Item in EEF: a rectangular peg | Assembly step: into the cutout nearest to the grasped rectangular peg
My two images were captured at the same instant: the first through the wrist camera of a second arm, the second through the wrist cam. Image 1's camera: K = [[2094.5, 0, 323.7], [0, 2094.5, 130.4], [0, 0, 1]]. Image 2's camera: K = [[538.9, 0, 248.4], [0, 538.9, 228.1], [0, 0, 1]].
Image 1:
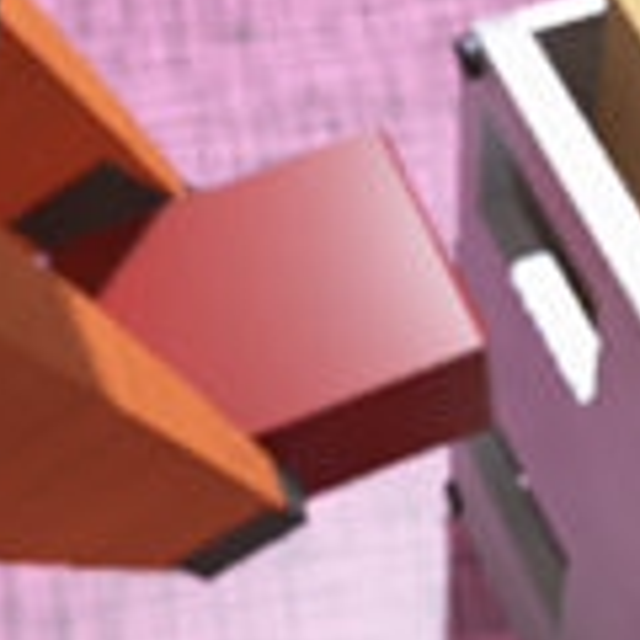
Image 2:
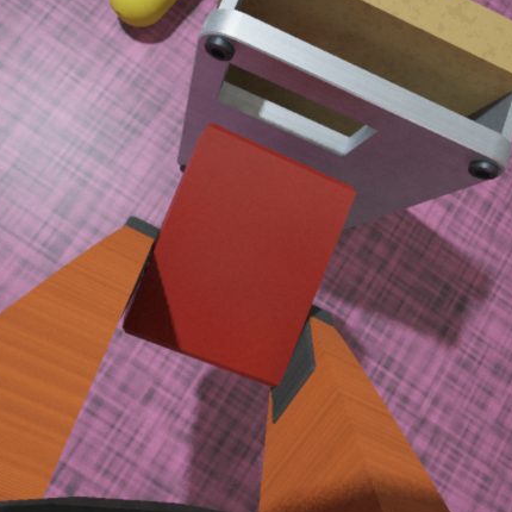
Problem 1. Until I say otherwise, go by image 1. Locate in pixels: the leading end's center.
[440, 273]
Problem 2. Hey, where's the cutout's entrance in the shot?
[533, 252]
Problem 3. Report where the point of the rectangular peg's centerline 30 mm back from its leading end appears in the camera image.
[238, 352]
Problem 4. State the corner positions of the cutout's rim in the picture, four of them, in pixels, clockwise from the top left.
[481, 97], [598, 304], [585, 411], [476, 208]
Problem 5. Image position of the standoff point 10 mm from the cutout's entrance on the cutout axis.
[467, 273]
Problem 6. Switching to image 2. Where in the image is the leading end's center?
[273, 160]
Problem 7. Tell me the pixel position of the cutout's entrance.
[291, 114]
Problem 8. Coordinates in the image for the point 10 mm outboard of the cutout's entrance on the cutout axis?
[277, 148]
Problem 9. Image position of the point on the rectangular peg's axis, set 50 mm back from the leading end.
[196, 348]
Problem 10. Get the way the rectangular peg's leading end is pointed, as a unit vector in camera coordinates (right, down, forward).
[0.38, -0.92, 0.06]
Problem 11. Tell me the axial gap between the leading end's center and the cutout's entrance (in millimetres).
14.0 mm
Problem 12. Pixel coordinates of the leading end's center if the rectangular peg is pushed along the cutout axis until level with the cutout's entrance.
[293, 111]
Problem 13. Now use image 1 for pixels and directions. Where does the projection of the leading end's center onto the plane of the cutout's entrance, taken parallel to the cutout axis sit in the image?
[533, 244]
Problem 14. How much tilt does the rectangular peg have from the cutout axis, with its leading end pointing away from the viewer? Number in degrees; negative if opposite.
-5
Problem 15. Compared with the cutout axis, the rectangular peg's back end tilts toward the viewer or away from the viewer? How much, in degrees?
Away, 5 degrees
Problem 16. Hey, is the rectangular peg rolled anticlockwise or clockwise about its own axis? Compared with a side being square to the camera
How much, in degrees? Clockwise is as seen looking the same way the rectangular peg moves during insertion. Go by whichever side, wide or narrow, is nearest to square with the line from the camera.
Anticlockwise, 30 degrees
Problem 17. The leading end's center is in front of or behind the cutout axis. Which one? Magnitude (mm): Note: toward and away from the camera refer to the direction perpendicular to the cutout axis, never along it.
In front, 1.6 mm
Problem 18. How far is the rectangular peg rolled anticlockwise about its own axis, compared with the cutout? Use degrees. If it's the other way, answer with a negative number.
-4
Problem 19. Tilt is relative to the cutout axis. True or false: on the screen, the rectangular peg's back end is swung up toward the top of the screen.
False
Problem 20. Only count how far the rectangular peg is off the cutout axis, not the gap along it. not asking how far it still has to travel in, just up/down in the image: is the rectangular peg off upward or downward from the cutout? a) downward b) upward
b
